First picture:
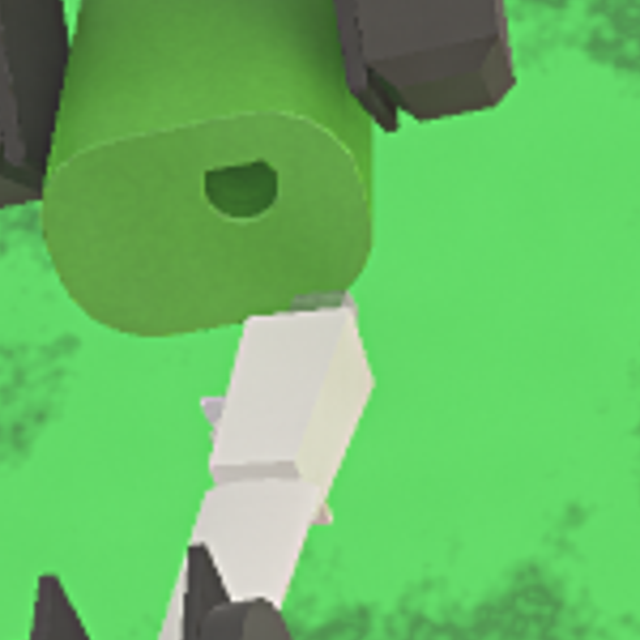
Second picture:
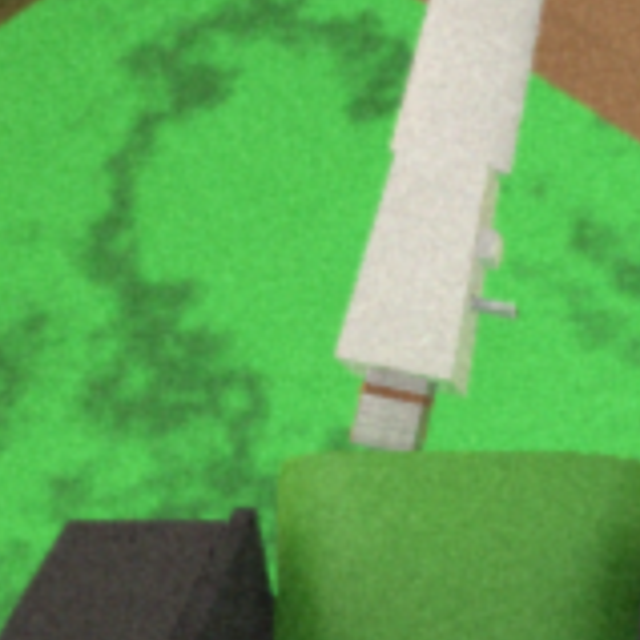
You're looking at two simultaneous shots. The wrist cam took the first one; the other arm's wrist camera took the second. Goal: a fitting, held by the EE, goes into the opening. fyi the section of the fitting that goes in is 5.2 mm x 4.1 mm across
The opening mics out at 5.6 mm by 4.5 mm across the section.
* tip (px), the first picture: [325, 307]
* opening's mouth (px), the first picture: [240, 187]
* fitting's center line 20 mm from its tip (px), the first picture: [267, 478]
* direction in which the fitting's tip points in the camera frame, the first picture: [0.22, -0.76, 0.61]
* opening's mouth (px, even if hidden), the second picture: [415, 465]
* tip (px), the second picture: [385, 450]
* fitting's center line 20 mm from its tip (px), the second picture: [445, 183]
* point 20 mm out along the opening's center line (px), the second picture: [423, 172]
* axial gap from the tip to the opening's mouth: 2.7 mm
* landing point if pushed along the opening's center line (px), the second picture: [384, 487]
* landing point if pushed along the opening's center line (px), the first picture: [326, 286]

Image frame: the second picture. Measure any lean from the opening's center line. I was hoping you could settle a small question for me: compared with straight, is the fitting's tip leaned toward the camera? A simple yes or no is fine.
No

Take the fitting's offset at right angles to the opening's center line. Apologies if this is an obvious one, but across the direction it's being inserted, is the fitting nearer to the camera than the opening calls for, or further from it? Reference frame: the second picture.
further

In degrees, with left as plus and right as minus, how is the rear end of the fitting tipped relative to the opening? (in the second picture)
-11°

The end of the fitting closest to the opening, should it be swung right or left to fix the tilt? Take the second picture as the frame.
It should be swung right.

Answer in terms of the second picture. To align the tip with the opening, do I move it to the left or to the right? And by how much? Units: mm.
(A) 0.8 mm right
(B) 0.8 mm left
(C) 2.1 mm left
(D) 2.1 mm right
D

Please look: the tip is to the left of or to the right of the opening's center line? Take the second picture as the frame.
left
